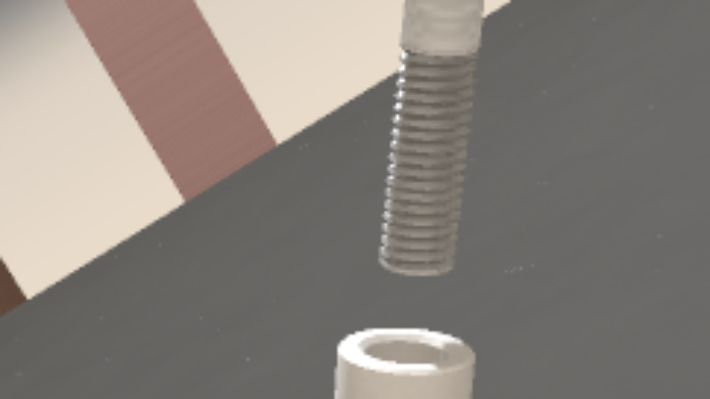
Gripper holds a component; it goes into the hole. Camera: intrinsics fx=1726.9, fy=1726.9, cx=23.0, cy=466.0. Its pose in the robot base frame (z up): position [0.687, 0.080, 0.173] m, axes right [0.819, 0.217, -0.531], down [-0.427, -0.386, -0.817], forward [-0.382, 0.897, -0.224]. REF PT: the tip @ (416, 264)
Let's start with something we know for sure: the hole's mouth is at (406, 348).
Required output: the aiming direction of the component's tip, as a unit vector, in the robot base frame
[-0.55, 0.04, -0.83]

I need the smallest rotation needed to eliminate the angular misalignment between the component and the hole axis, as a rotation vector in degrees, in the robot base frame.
[-2, -1, 1]

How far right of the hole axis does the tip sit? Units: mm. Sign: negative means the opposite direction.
0.3

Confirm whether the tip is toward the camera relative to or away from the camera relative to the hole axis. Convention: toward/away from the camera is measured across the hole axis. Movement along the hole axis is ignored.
away

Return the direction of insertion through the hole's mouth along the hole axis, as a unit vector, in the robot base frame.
[-0.54, 0.00, -0.84]

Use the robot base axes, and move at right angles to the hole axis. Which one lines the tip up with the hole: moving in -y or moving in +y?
-y

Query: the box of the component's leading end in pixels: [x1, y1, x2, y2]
[379, 253, 453, 277]

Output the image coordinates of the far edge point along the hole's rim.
(407, 335)

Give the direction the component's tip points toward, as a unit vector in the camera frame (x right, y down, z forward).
[0.00, 0.90, 0.43]

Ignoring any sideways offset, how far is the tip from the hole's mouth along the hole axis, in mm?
7.9 mm

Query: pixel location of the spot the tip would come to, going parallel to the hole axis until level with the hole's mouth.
(410, 335)

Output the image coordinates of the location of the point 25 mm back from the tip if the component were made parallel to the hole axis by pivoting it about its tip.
(436, 24)
